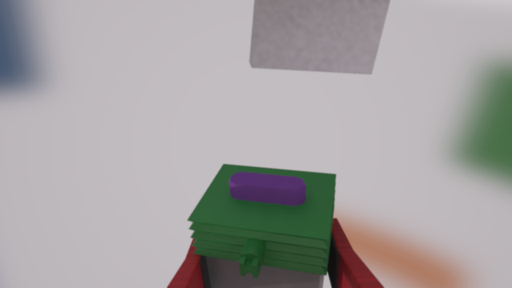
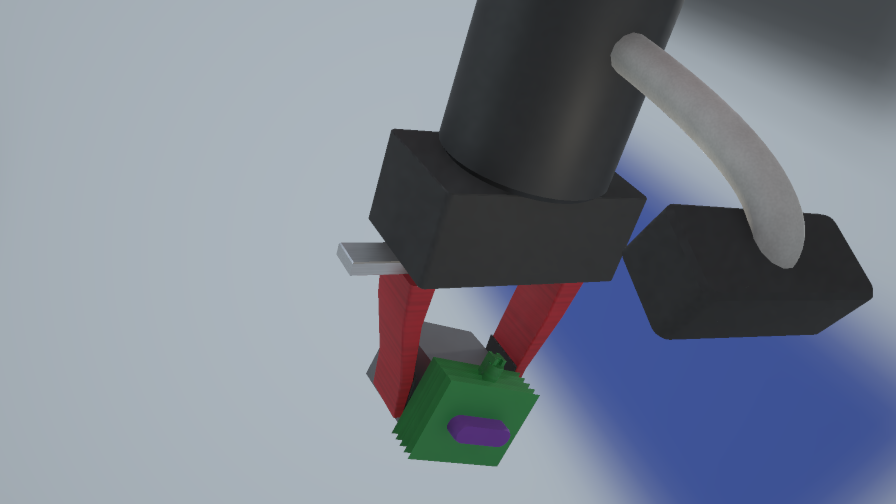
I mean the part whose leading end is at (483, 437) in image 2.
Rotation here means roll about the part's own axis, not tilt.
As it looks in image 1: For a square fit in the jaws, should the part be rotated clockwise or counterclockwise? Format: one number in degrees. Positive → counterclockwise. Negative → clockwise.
15
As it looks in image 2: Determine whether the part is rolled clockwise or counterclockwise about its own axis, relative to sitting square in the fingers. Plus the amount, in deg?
Clockwise, 15 degrees
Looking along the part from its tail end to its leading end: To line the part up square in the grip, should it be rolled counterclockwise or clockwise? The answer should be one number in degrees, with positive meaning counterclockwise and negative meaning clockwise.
-15
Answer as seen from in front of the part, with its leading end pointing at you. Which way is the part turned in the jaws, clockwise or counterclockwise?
Clockwise
